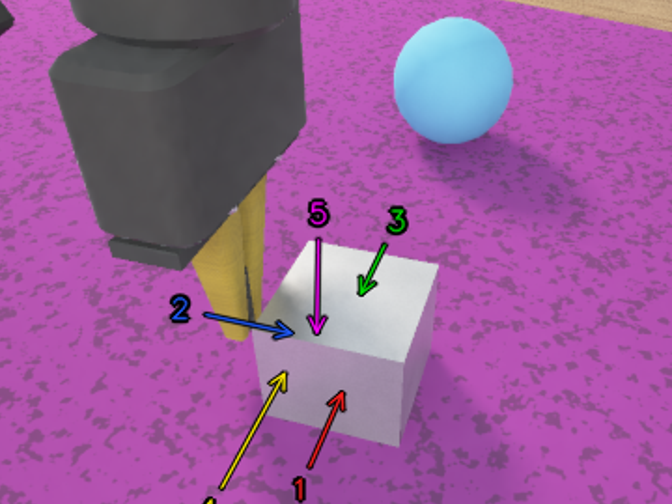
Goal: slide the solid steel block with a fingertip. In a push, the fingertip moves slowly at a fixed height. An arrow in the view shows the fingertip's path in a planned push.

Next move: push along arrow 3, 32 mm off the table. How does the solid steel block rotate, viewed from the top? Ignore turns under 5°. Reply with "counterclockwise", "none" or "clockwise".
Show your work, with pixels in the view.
The push goes from (384, 244) to (361, 293).
In the view, it goes mostly down.
The center of mass is at (352, 339). Projected to the push's height, it's at (351, 317).
The push's line passes through the center of mass.
Pushing down, through the center of mass, slides it with almost no turn.
Answer: none
